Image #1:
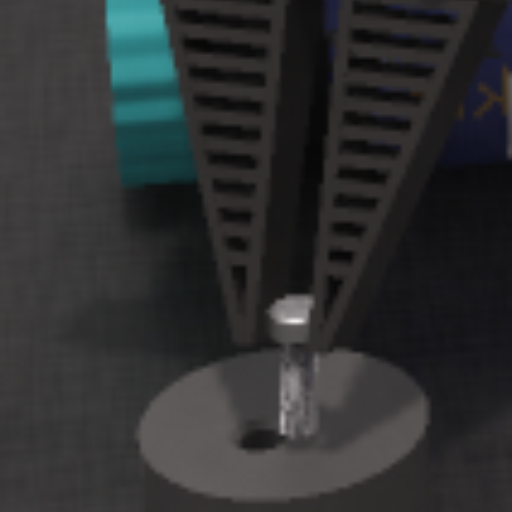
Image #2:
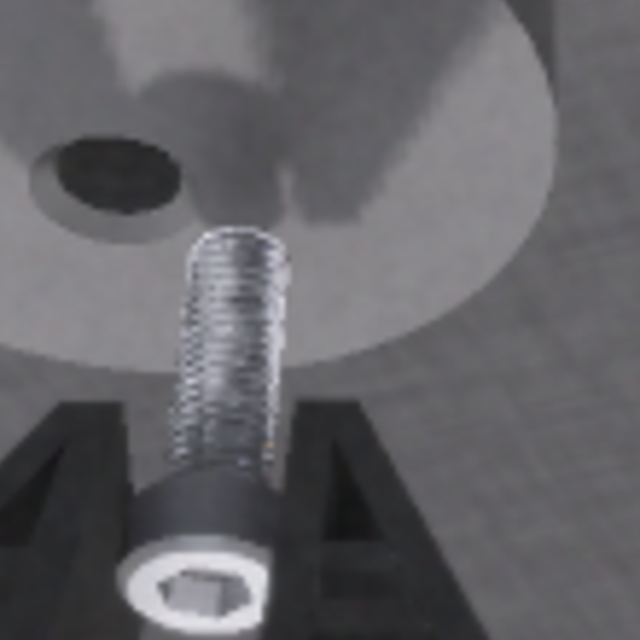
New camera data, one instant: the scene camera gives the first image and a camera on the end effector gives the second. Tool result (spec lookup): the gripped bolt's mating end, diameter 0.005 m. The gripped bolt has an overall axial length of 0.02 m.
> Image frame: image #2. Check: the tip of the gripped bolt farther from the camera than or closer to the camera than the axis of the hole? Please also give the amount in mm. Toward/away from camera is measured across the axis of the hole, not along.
farther, 1 mm
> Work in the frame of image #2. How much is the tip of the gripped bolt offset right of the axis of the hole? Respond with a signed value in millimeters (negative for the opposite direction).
+7
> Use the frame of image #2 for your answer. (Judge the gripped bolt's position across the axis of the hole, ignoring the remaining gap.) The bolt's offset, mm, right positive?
7 mm
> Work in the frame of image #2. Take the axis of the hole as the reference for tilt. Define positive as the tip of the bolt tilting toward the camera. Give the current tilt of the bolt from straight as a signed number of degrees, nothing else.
-4
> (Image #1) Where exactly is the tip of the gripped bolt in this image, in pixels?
[298, 430]
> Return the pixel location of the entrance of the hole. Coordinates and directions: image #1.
[260, 434]
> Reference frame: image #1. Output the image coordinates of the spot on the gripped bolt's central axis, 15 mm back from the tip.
[297, 337]
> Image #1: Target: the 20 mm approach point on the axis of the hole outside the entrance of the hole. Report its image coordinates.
[253, 313]
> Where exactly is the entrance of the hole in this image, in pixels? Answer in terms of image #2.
[115, 192]
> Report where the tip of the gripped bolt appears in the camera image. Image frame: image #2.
[239, 254]
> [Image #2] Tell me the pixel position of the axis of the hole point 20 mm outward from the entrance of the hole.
[56, 539]
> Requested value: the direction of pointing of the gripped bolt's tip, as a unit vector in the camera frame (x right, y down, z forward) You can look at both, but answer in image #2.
[-0.05, -0.74, 0.67]
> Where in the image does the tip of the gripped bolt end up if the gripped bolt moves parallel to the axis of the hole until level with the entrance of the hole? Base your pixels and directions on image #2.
[244, 216]
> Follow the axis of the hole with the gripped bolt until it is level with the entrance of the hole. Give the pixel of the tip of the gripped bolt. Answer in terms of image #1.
[299, 446]
